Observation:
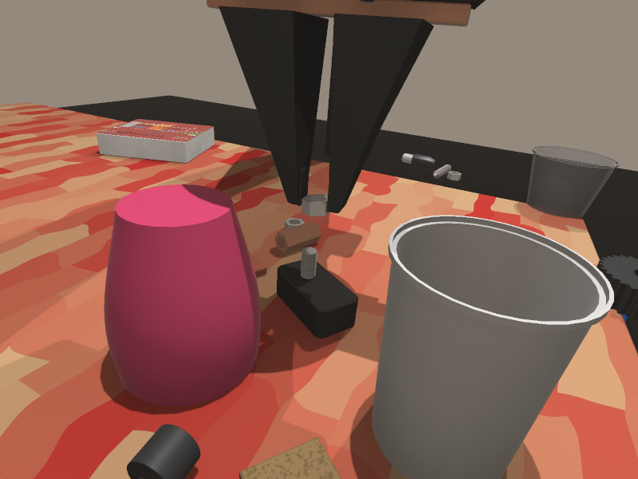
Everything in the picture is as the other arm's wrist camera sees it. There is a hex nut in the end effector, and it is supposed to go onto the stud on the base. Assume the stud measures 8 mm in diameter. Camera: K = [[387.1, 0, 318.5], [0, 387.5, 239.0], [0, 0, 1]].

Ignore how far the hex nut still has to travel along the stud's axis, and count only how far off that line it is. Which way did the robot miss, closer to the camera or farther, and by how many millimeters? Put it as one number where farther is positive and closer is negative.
+3 mm
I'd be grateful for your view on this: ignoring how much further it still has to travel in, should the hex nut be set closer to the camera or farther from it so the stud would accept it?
closer
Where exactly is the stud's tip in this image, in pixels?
(309, 250)
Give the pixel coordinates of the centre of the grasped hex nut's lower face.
(316, 211)
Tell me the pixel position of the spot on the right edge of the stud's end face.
(317, 250)
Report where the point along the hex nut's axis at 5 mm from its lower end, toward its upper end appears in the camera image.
(316, 202)
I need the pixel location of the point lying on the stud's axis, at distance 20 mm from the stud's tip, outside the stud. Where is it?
(312, 214)
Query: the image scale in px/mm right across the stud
2.0
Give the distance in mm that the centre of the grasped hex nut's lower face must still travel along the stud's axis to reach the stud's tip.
20 mm
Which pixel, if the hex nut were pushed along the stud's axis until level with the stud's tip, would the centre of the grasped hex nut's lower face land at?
(314, 247)
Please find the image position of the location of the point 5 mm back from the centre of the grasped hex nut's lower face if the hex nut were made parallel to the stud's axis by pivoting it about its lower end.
(317, 202)
